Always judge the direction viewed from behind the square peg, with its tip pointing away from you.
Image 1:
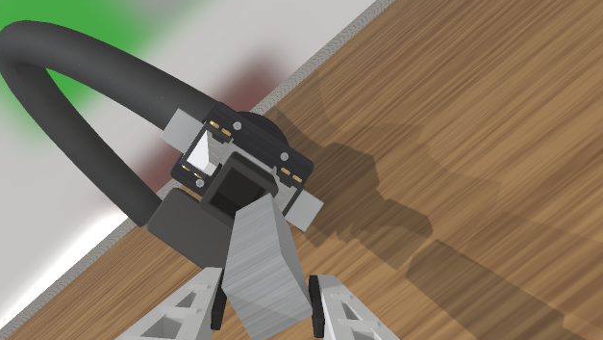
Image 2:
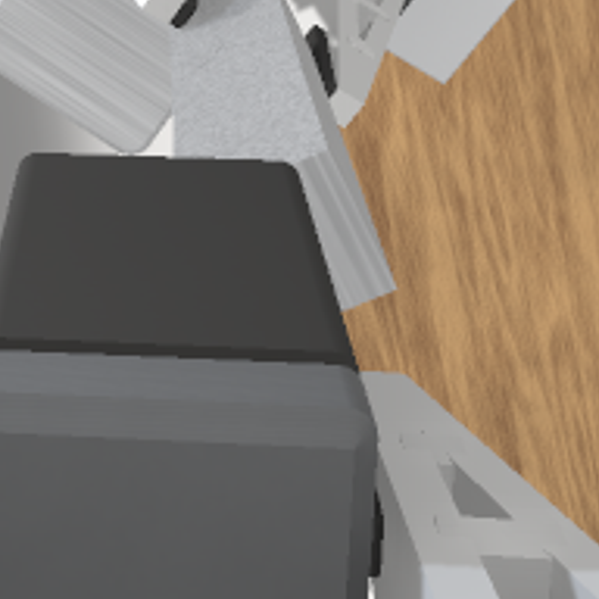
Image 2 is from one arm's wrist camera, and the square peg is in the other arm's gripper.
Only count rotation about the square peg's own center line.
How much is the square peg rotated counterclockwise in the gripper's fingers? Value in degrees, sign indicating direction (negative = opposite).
32
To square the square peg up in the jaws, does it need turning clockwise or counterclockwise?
Clockwise
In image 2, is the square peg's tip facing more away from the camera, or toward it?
Toward
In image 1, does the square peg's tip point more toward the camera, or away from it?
Away
